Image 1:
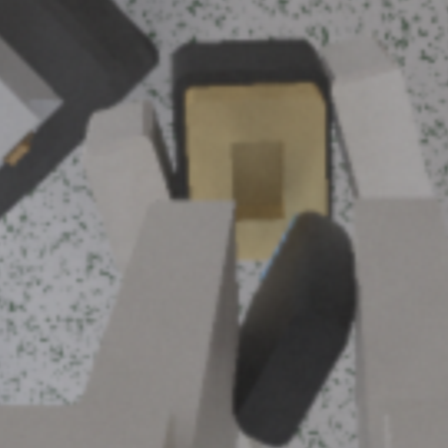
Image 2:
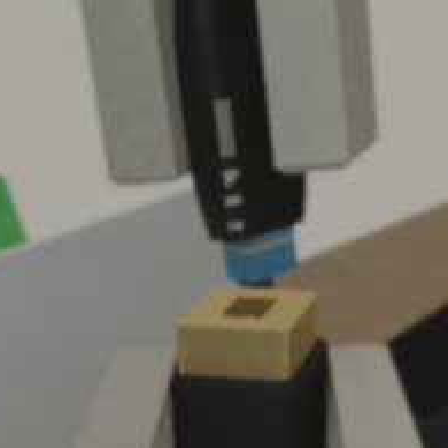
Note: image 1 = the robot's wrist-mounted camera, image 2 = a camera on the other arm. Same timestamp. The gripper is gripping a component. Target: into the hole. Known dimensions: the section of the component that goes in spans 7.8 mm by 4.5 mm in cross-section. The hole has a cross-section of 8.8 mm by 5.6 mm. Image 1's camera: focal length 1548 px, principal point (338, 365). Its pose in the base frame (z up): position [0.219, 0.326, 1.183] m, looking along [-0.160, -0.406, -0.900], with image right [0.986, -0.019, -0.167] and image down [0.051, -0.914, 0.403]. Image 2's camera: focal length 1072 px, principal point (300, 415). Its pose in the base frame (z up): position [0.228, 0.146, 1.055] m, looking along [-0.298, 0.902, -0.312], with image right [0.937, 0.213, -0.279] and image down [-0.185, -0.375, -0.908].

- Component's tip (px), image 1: (297, 253)
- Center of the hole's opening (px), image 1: (258, 181)
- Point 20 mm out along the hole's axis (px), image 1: (270, 242)
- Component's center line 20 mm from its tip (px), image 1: (294, 321)
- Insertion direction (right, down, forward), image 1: [-0.11, -0.40, 0.91]
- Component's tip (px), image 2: (263, 274)
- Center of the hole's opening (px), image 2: (249, 307)
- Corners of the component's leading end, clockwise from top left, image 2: (227, 280), (271, 265), (297, 268), (254, 283)
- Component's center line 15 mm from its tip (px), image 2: (248, 148)
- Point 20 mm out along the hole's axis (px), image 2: (244, 150)
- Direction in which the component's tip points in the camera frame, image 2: [0.10, 0.93, 0.34]
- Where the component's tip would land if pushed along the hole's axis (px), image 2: (264, 322)
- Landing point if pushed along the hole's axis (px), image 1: (292, 234)
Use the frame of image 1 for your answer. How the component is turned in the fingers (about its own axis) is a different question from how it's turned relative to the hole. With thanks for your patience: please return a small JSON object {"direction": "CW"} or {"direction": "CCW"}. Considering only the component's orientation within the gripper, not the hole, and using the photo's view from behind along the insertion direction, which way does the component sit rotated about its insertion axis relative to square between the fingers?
{"direction": "CW"}
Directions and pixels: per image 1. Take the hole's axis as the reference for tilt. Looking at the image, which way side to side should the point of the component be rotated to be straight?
Left
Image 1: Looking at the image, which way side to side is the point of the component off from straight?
Right
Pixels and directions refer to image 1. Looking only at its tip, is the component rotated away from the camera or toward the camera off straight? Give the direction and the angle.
Away from the camera, 2°
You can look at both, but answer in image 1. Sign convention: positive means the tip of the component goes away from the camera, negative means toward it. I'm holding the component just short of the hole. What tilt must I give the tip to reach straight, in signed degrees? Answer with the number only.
-2
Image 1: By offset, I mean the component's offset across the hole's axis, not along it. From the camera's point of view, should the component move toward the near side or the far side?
Toward the near side.
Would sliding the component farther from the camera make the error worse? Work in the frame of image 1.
Yes
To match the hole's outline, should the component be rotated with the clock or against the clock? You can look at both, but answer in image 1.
against
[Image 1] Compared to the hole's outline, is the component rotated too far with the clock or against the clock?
with
